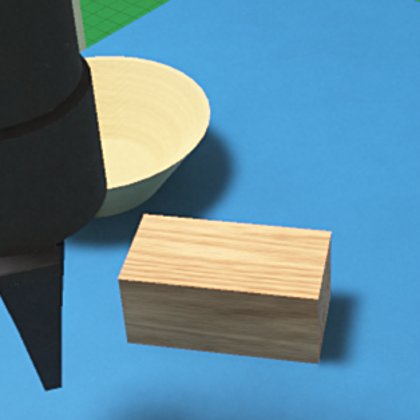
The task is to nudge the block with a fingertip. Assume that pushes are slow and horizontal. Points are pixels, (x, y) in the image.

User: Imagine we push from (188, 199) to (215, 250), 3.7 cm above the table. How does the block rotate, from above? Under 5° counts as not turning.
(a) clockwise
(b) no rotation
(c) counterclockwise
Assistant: c
